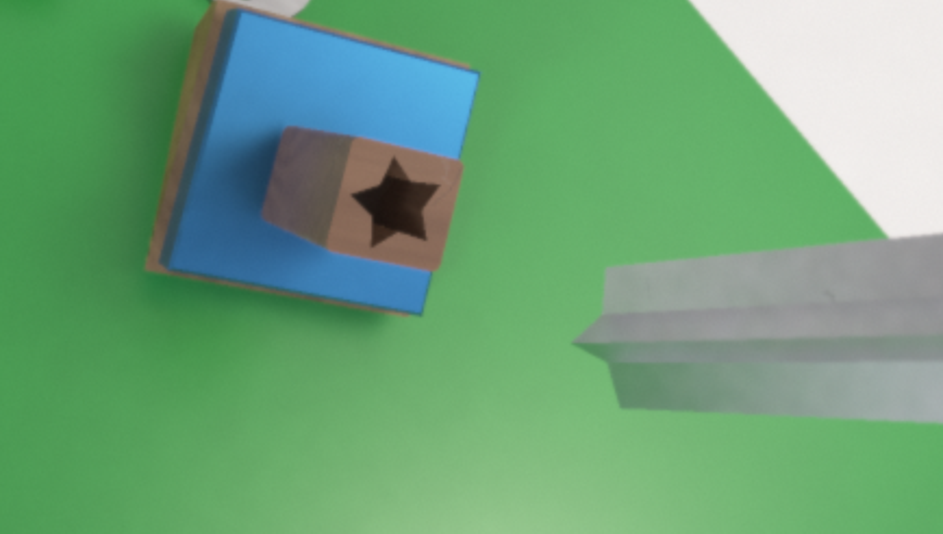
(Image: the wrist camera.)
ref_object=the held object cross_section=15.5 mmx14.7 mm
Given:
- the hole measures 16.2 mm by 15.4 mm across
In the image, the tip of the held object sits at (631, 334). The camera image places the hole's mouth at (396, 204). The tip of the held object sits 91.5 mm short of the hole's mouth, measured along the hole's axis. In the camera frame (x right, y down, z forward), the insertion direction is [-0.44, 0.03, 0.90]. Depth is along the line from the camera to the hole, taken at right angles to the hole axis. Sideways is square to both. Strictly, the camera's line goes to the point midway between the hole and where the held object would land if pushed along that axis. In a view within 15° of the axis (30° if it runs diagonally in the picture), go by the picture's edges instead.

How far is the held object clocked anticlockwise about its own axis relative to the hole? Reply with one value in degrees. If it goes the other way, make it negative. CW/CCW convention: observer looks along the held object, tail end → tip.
15.3
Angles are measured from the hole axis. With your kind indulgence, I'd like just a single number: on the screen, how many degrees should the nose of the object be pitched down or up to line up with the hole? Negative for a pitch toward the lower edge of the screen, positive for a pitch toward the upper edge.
+12.2°
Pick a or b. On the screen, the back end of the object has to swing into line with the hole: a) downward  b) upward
a
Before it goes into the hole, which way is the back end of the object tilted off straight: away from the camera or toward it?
The back end is tilted 4.3° away from the camera.
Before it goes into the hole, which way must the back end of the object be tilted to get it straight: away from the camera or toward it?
The back end must be tilted 4.3° toward the camera.
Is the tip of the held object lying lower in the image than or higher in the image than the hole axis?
lower
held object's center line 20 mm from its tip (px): (742, 331)
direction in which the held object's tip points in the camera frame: [-0.56, 0.20, 0.80]
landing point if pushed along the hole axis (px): (393, 242)
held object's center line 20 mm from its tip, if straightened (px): (720, 368)
